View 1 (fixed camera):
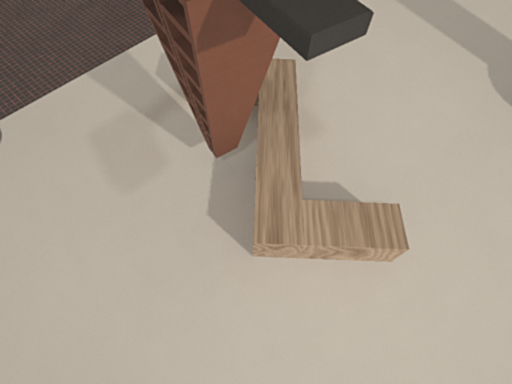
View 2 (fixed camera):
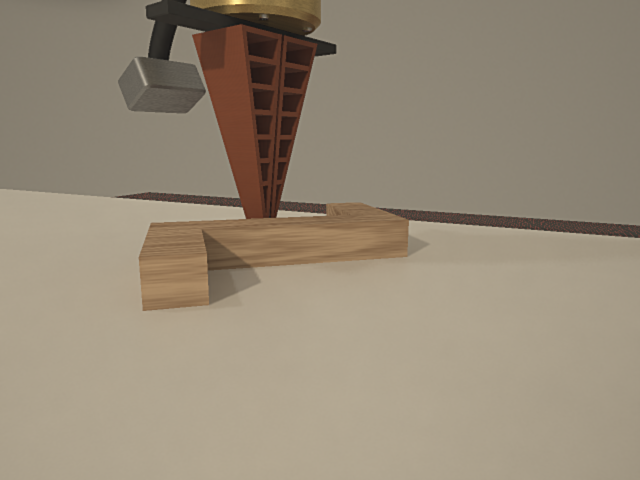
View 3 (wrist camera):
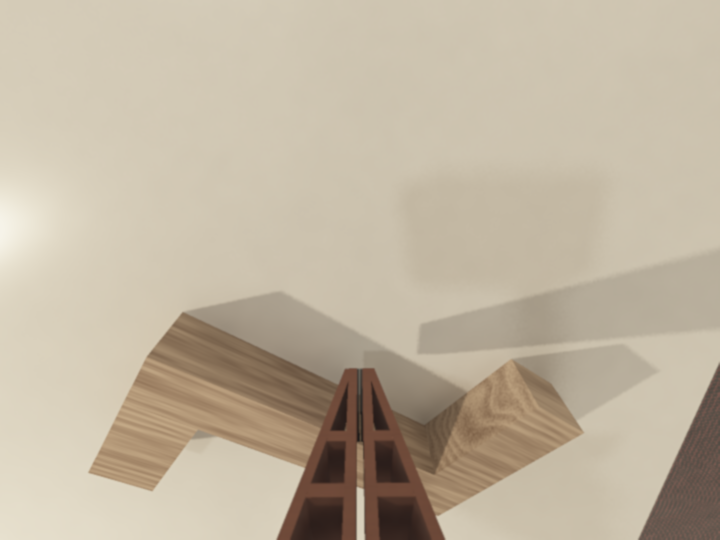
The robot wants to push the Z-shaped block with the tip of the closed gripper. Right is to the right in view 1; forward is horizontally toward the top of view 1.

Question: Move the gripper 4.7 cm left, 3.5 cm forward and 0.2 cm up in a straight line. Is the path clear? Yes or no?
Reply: Yes
